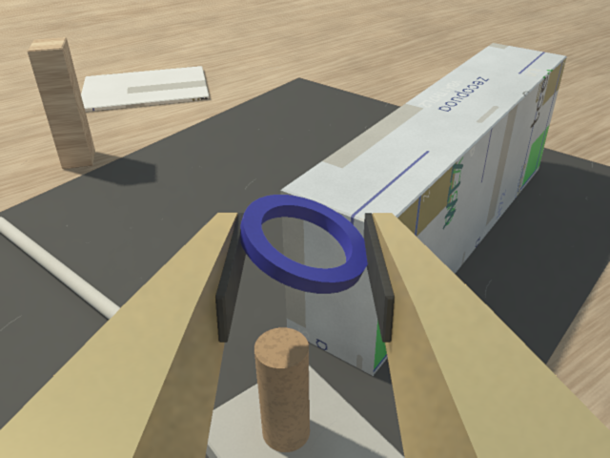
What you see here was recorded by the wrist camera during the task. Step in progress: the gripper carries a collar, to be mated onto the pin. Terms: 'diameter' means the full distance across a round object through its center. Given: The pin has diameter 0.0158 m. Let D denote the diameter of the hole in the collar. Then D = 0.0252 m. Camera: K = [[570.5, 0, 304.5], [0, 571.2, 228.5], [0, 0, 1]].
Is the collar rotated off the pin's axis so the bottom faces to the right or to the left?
Left
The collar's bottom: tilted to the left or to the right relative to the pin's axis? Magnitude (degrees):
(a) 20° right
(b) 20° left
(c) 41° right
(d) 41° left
b
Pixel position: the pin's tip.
[281, 347]
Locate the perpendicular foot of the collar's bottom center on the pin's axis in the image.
[276, 260]
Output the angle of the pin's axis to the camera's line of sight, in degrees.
43°
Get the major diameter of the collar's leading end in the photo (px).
131 px
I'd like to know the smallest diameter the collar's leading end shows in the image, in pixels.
77 px
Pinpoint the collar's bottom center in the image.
[302, 247]
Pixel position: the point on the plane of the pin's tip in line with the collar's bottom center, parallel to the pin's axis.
[304, 333]
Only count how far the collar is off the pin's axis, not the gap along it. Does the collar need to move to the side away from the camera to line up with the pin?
No
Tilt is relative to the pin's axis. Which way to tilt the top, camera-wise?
Away from the camera.
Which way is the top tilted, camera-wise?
Toward the camera.
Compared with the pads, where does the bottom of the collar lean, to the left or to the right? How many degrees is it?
Left, 19°
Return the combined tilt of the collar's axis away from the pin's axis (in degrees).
20°
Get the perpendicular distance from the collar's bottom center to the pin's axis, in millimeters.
8.5 mm
